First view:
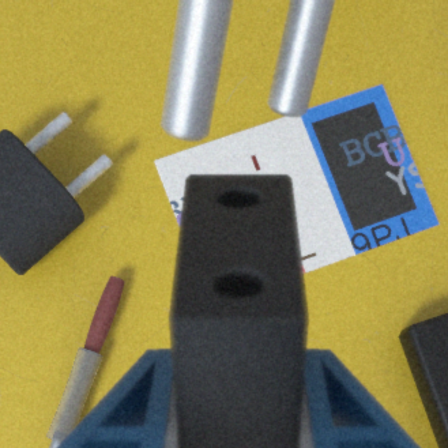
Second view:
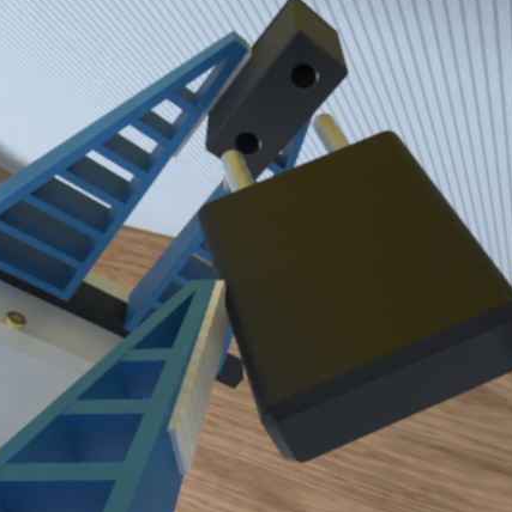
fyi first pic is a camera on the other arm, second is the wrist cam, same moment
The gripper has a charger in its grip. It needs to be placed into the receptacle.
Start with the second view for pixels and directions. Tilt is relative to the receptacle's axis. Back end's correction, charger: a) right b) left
b
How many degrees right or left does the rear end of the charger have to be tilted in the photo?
13° left.
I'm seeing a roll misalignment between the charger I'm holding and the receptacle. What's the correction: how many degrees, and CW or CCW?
34° CCW
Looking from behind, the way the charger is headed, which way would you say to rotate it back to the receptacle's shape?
Counterclockwise.
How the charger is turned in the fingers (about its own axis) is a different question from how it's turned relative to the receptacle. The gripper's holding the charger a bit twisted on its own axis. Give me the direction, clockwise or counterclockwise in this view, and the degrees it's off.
Counterclockwise, 12°
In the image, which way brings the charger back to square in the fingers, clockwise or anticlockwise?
clockwise
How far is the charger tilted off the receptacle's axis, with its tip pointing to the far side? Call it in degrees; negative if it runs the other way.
-3
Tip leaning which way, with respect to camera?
Toward the camera.
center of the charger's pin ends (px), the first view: [239, 122]
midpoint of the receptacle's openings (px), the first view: [238, 235]
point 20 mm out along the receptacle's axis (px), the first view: [238, 45]
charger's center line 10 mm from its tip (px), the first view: [261, 14]
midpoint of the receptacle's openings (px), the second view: [274, 111]
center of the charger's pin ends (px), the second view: [277, 140]
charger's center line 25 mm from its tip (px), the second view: [314, 214]
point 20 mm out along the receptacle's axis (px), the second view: [277, 158]
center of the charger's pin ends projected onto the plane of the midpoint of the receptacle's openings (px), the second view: [275, 111]
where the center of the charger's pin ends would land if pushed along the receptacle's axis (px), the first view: [239, 235]
